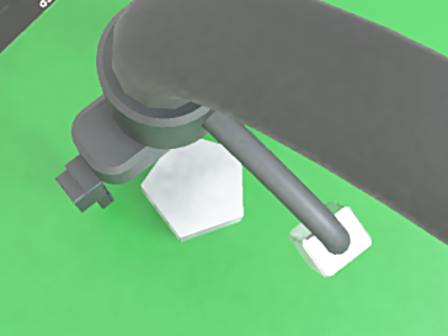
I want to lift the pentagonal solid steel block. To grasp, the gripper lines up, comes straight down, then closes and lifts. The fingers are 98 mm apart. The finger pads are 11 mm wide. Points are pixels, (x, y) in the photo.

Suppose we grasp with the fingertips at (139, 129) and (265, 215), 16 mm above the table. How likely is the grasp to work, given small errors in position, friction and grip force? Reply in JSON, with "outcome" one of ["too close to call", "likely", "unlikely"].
{"outcome": "too close to call"}
